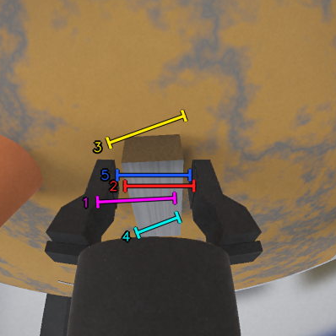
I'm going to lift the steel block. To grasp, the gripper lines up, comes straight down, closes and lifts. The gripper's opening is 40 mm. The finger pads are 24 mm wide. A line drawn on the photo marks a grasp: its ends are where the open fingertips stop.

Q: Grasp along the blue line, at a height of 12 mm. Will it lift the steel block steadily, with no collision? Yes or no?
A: Yes
